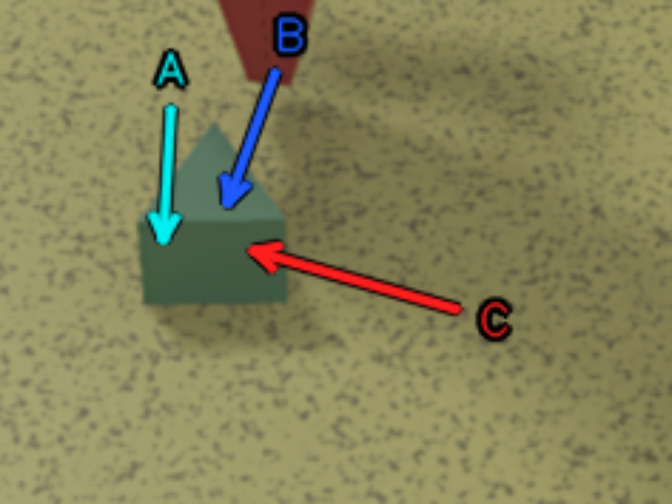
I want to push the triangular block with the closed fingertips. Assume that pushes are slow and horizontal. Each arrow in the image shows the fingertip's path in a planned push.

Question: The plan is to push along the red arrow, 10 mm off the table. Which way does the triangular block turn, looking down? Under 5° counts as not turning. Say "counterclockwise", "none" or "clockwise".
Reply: clockwise
